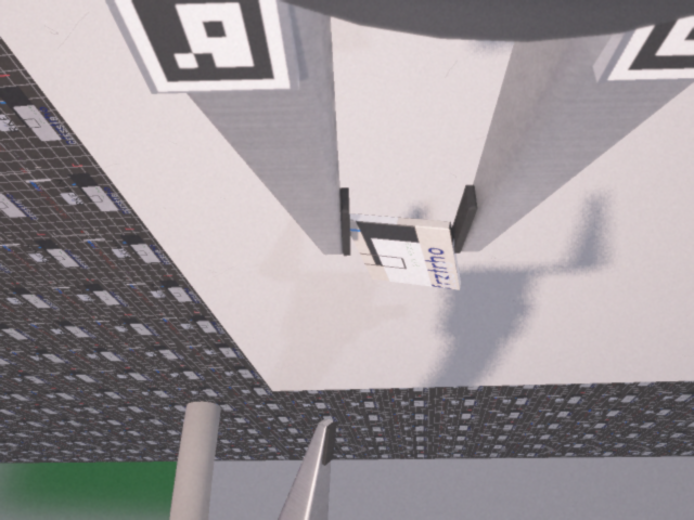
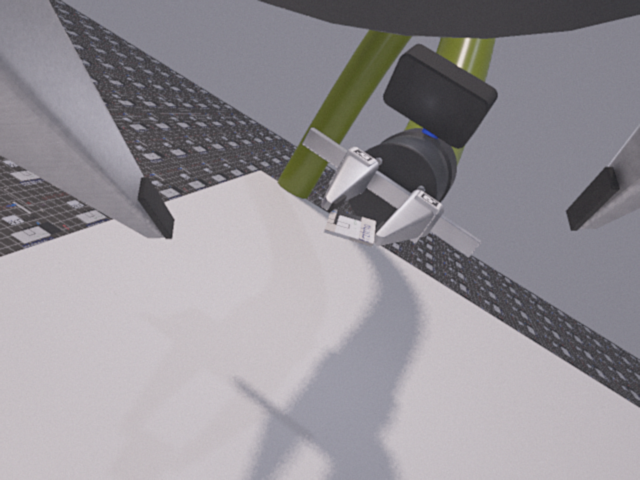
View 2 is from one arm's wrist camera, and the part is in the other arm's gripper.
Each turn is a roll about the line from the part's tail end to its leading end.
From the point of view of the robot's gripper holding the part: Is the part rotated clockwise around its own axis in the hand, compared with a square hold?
yes
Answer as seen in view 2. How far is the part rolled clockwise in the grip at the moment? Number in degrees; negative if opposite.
-15
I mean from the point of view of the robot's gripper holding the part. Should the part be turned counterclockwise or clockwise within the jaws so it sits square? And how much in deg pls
counterclockwise, 15 degrees
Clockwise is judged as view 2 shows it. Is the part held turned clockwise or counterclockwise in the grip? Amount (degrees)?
counterclockwise, 15 degrees
